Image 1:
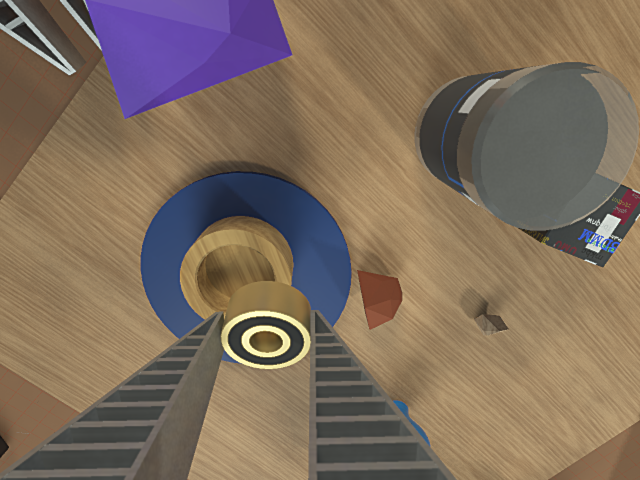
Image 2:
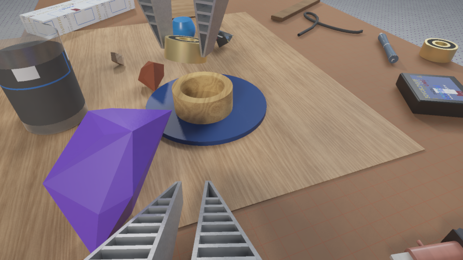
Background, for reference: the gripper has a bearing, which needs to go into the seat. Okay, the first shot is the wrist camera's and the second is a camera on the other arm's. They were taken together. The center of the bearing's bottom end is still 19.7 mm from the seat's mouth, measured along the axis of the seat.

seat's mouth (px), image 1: x=235, y=282
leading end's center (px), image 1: x=269, y=311
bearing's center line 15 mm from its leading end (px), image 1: x=266, y=339
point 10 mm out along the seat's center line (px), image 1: x=231, y=291
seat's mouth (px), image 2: x=202, y=86
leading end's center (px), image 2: x=185, y=58
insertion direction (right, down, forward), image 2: [0.00, 0.77, 0.64]
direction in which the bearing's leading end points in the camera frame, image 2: [-0.13, 0.90, 0.41]
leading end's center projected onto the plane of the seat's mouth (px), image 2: x=187, y=79
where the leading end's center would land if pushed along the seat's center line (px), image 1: x=273, y=290
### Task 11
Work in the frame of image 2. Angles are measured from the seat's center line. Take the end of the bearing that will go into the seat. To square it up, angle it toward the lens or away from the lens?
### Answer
Away from the lens
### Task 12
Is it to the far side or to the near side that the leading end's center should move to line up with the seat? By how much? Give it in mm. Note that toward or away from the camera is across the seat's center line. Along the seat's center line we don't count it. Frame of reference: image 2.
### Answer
near side, 14 mm
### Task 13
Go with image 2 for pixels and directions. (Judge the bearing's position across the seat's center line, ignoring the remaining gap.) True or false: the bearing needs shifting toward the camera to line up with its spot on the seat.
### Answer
True
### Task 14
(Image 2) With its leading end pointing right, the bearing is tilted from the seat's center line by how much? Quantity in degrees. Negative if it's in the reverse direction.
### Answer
-9
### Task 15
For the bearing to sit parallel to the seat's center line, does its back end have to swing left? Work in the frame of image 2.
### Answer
yes
